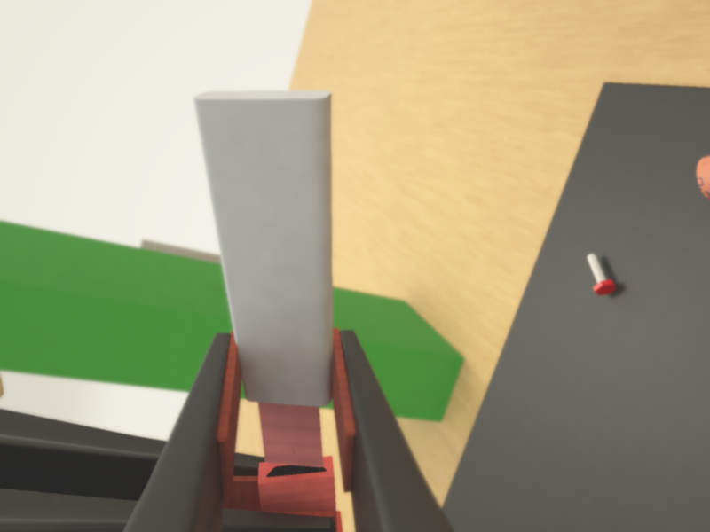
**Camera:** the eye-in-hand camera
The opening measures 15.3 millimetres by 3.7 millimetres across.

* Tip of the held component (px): (295, 460)
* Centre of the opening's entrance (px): (296, 469)
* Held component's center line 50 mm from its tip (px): (279, 281)
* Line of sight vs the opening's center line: 47°
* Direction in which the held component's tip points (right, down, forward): [0.03, 0.90, 0.43]
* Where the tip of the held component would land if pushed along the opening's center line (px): (296, 476)

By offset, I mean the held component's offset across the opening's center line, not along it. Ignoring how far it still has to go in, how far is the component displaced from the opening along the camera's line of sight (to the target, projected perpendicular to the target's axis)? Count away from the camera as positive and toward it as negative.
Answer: -2 mm

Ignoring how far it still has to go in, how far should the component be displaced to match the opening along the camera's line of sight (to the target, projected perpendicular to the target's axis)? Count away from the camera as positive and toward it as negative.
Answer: +2 mm

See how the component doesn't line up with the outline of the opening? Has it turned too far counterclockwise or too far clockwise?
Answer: clockwise

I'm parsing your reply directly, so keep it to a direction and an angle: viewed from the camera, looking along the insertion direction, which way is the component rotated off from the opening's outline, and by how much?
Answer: clockwise 14°
